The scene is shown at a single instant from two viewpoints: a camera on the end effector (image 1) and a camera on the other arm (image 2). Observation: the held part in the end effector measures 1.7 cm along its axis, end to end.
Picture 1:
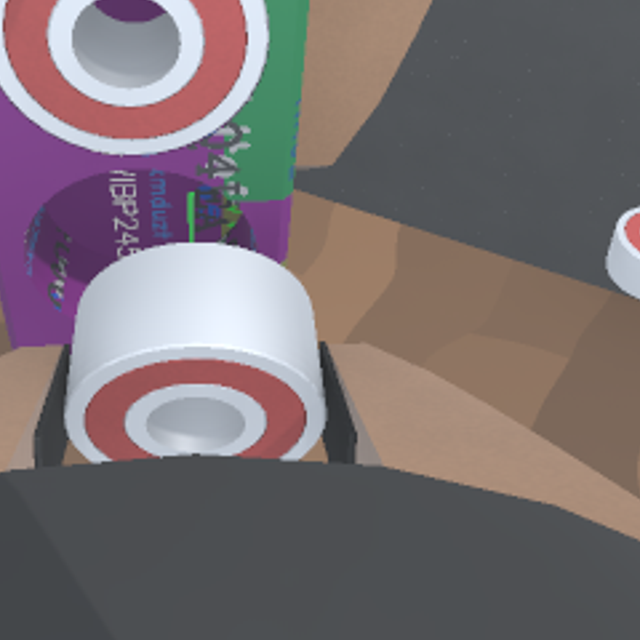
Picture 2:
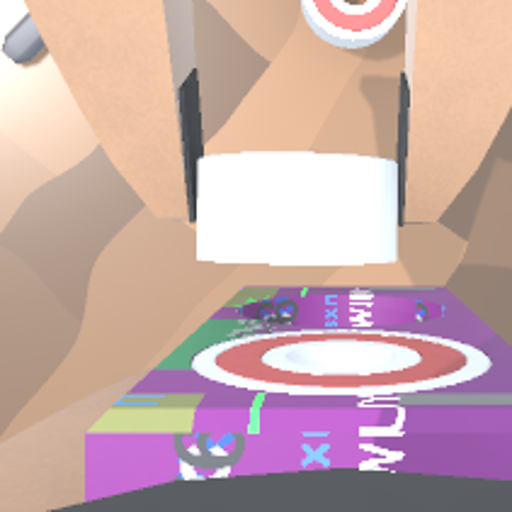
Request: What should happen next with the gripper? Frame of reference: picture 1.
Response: Swing the held part's back end 2 degrees to the near side, pivoting on its leading end. Move the held part 0.8 cm left and 0.6 cm to the near side. Then push it straight in.
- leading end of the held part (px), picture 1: [195, 323]
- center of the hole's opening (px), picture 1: [141, 259]
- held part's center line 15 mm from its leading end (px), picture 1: [195, 412]
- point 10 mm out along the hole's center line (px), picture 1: [139, 309]
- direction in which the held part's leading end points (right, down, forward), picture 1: [-0.02, -0.67, 0.74]
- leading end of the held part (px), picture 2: [297, 259]
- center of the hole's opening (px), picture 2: [342, 308]
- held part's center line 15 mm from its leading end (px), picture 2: [298, 173]
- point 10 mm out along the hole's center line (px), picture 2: [342, 248]
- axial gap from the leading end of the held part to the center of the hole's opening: 0.8 cm
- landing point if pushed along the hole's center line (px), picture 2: [297, 303]
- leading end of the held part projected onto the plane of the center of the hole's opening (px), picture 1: [194, 285]
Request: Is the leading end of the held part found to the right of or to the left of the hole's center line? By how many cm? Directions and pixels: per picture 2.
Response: left, 0.8 cm
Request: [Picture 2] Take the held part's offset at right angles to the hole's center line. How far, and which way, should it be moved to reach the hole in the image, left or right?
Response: 8 mm right
